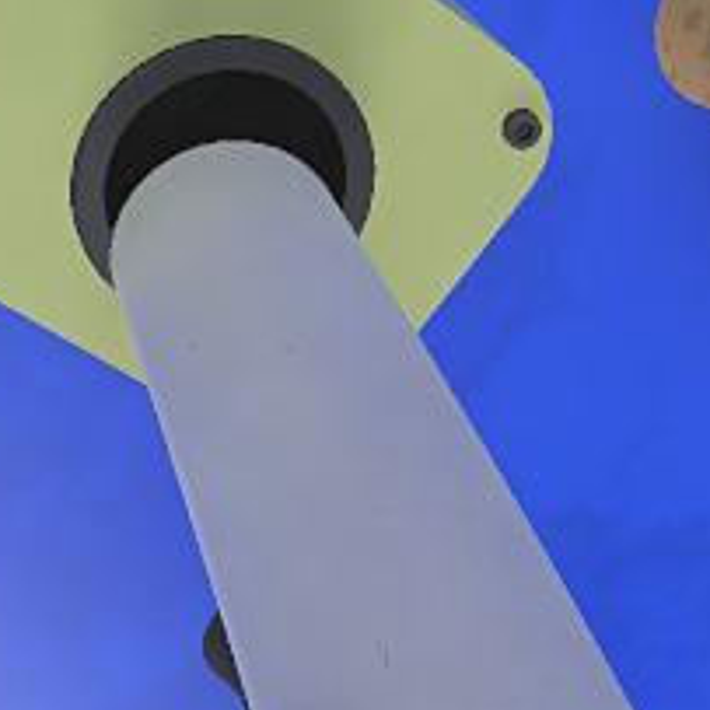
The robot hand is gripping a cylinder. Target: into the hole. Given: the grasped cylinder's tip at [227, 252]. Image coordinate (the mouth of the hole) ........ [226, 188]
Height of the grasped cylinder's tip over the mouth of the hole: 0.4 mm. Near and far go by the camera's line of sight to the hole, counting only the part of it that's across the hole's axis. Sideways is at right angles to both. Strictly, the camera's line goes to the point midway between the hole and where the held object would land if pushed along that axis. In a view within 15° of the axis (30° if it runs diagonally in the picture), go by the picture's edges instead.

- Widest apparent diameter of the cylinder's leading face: 235 px
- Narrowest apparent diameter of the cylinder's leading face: 211 px
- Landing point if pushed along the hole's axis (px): [226, 250]
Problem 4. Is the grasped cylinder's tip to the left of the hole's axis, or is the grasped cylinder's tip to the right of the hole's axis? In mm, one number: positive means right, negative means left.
-3
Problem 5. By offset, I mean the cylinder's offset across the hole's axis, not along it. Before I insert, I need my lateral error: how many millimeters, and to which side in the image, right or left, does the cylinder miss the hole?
3 mm, left
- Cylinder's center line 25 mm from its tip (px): [281, 367]
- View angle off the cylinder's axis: 27°
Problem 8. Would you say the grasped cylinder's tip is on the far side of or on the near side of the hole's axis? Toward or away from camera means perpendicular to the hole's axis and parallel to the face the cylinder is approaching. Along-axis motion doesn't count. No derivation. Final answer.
Far side
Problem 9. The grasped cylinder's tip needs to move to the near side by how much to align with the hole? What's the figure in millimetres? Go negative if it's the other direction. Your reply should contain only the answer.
6
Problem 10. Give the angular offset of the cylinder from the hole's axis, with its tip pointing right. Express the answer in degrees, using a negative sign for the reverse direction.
1
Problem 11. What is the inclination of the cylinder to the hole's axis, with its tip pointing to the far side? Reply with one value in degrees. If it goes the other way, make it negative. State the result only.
1
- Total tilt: 1°
